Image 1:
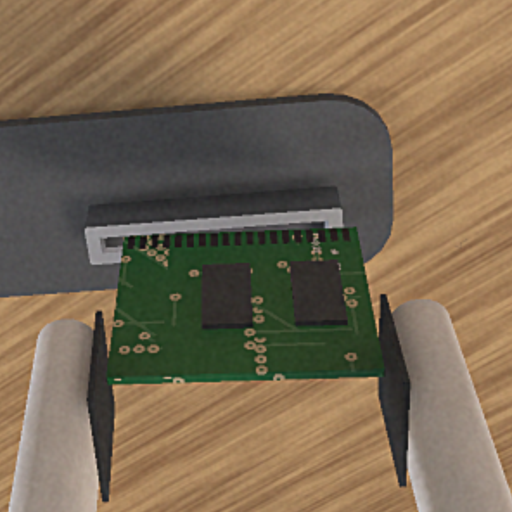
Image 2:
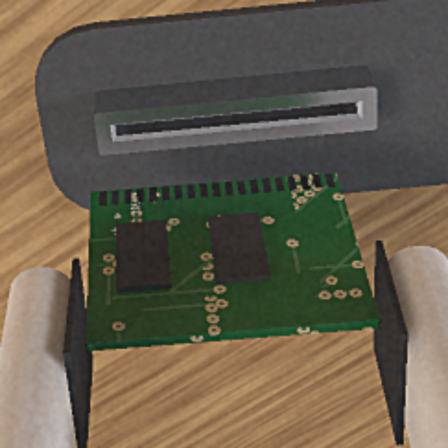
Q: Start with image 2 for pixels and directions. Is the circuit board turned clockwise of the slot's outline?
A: Yes.
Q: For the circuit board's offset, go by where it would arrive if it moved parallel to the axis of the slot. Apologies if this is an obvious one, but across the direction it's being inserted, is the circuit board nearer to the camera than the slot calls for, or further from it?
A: further
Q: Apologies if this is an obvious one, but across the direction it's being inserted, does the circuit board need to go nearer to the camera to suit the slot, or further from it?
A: nearer
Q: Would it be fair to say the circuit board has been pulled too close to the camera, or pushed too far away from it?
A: pushed
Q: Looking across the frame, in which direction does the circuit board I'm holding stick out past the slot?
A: To the left.
